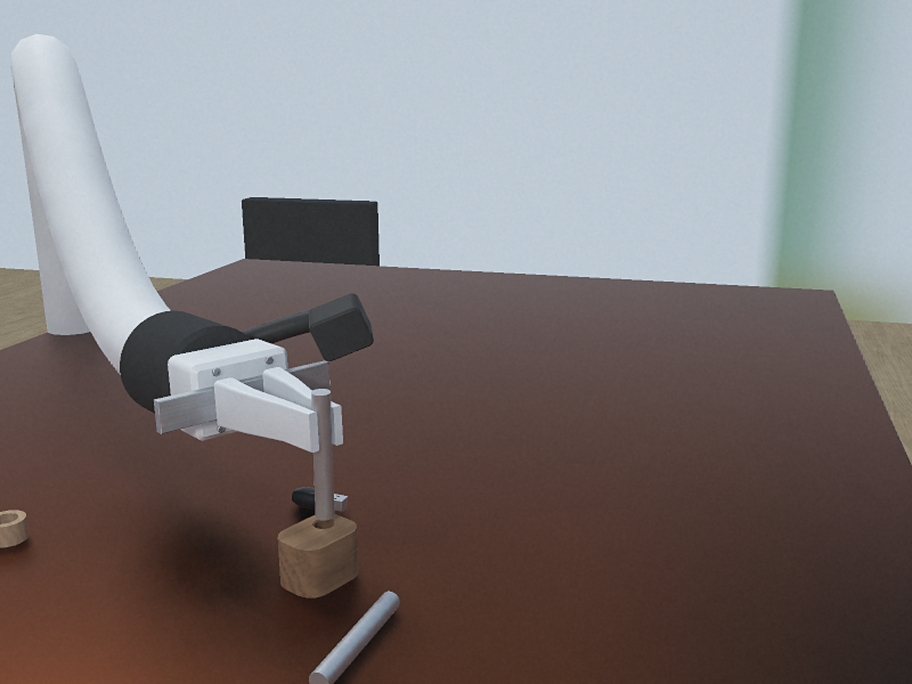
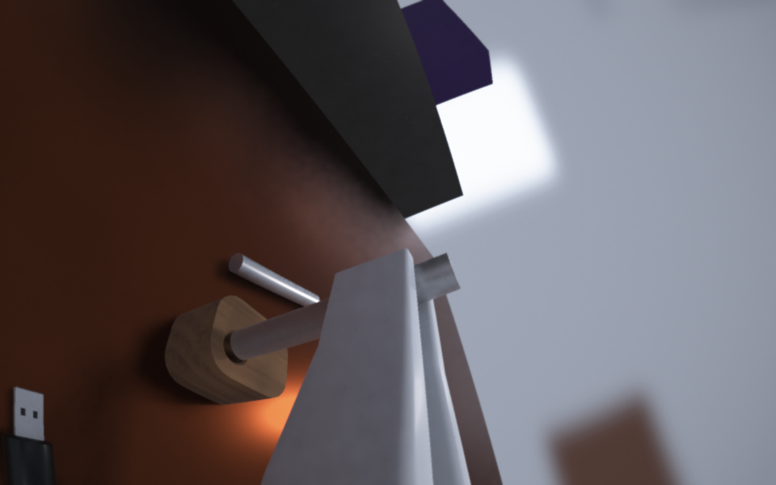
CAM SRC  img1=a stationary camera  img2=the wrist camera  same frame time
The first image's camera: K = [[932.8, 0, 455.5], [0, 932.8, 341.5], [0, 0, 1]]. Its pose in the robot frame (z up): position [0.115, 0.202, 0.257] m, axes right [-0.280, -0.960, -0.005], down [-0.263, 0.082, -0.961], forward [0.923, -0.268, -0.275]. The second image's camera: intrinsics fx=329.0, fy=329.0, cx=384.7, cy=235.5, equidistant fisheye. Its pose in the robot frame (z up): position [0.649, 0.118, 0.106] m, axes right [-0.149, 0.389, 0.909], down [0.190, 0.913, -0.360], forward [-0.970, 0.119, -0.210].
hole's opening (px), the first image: (324, 523)
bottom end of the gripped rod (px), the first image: (324, 515)
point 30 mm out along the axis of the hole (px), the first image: (321, 471)
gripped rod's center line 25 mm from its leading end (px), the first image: (323, 473)
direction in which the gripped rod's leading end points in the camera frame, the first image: [-0.01, 0.95, 0.30]
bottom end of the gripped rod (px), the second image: (241, 345)
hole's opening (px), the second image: (236, 347)
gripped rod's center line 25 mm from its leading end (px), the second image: (302, 325)
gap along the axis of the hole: 0.0038 m
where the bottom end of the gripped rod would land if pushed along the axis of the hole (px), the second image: (233, 347)
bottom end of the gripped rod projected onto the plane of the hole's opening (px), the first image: (325, 522)
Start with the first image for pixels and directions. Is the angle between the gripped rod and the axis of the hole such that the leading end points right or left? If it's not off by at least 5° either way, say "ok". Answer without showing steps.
ok
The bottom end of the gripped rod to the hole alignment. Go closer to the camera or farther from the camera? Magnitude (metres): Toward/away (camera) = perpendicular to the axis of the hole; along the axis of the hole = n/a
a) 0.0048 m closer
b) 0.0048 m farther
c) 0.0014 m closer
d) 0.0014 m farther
c
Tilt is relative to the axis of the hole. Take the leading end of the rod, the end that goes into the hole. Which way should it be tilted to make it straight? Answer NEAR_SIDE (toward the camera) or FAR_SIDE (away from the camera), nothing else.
NEAR_SIDE
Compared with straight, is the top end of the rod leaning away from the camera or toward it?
Toward
